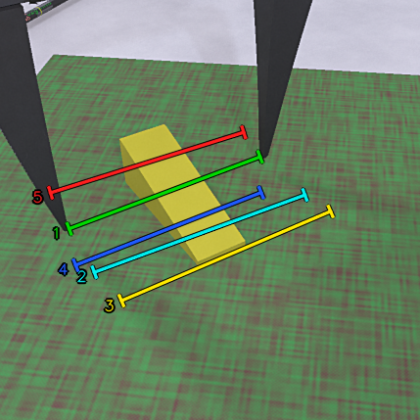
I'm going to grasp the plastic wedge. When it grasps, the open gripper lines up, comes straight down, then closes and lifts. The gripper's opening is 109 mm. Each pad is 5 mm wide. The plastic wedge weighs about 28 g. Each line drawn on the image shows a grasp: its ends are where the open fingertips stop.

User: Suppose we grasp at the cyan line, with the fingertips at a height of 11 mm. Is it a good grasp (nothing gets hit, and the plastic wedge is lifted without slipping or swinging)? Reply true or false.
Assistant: false
